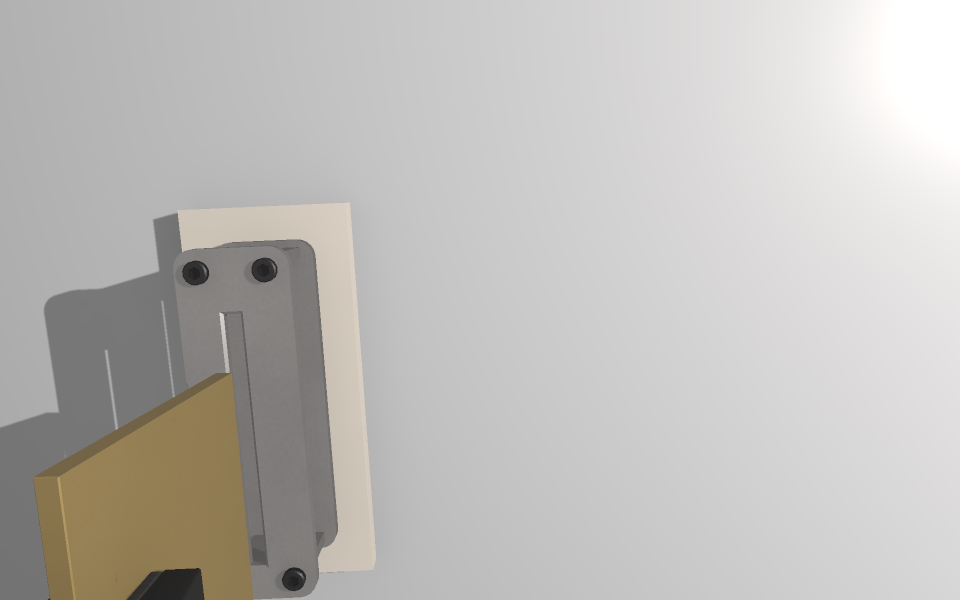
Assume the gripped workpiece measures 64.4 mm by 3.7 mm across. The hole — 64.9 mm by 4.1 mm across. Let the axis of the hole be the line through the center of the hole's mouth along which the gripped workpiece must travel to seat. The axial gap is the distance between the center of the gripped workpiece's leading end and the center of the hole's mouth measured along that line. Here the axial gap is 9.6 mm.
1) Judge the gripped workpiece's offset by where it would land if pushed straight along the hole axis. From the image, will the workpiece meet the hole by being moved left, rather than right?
Yes
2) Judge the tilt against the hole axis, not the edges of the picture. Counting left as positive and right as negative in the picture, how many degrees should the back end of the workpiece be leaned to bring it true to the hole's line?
-2°
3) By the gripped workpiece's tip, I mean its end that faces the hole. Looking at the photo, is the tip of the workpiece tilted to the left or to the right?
To the right.
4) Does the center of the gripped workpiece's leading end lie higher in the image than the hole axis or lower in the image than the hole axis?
lower
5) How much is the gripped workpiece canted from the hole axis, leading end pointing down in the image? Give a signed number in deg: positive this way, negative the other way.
1
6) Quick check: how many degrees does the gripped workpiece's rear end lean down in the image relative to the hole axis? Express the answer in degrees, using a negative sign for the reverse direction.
-1
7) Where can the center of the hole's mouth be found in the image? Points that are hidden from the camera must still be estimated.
x=244, y=444
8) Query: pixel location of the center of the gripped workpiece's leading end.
x=237, y=507
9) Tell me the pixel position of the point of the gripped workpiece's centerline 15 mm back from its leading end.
x=210, y=537
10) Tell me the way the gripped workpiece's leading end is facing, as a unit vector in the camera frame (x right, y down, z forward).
[0.02, -0.14, 0.99]
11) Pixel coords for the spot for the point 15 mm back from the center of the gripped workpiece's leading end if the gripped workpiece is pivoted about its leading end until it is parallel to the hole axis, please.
x=212, y=539
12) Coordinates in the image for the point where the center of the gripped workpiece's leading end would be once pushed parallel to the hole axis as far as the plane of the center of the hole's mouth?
x=250, y=489
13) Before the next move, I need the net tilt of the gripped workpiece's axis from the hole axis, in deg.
2°
